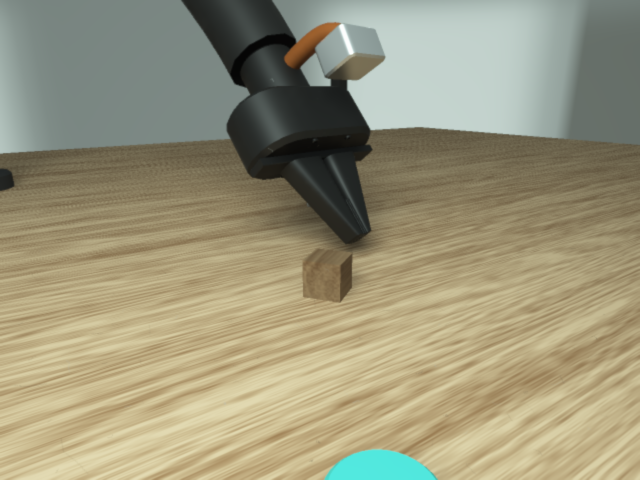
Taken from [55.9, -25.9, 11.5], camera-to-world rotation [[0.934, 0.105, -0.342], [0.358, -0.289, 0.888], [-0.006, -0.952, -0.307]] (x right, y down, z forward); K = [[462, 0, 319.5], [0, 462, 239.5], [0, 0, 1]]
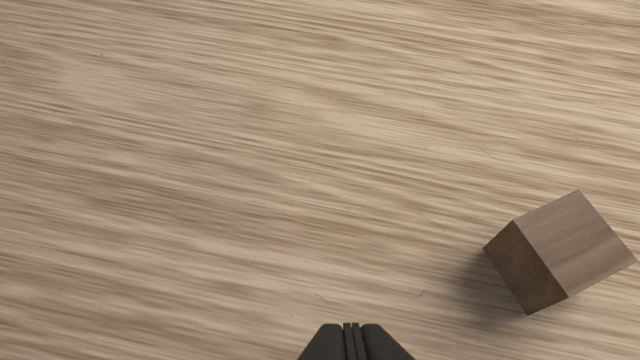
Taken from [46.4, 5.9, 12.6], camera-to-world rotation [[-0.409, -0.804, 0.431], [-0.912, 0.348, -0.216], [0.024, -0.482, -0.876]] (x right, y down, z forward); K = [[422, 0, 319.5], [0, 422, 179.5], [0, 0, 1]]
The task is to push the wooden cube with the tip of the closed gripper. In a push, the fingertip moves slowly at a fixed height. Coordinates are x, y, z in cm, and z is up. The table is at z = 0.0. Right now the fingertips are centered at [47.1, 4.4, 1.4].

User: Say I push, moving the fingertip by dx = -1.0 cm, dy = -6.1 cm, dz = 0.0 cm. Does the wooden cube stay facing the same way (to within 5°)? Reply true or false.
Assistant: false
